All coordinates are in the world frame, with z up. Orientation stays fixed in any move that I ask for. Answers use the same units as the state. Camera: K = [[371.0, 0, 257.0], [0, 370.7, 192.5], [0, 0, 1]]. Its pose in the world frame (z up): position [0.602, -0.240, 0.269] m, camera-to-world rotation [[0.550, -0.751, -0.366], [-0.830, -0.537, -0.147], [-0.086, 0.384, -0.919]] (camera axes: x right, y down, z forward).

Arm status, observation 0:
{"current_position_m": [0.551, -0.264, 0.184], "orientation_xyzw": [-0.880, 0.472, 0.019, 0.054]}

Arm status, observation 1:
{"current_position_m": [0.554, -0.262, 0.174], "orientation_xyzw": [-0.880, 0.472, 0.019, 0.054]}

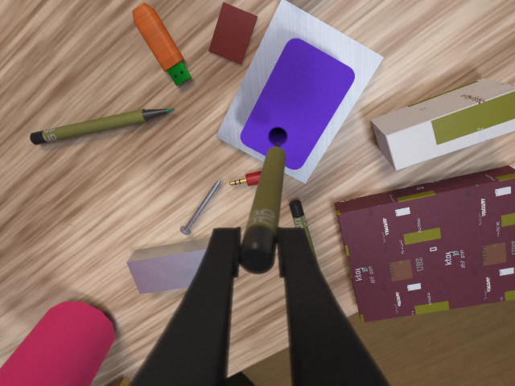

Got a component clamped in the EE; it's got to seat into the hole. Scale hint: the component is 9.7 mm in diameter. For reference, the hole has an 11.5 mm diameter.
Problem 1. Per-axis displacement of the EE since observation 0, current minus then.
[0.003, 0.002, -0.010]
